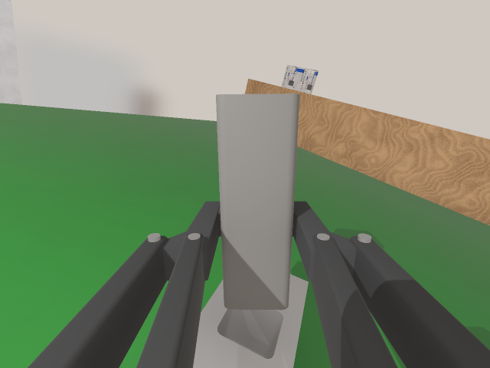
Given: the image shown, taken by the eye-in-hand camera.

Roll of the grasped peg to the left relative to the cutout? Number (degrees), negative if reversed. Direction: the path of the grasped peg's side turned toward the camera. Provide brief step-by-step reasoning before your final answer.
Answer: Across its leading end, its midline runs from [226, 287] to [285, 287]
Matched to the cutout, that would run from [228, 281] to [284, 294]
So it's rolled about 18° to the right
Final answer: -18
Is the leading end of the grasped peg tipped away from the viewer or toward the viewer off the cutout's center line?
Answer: toward
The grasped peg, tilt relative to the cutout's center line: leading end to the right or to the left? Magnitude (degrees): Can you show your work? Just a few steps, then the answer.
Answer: Leading end at [255, 287]
50 mm back along its center line: [256, 204]
If it were straight, that would be at [280, 211]
The difference has a component of 26.0 px to the left
At about 2.02 px/mm, that's 26.0 / 2.02 = 12.9 mm
Its top leans asin(12.9 / 50) = 15° that way, so its leading end points to the right
Final answer: right, 15°
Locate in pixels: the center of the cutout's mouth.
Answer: [252, 322]
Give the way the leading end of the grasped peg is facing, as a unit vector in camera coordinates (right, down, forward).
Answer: [0.01, 0.95, 0.30]
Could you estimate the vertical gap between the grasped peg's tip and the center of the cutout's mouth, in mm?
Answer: 25.5 mm
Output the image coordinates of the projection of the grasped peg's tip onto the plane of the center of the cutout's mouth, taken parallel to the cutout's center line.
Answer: [245, 319]
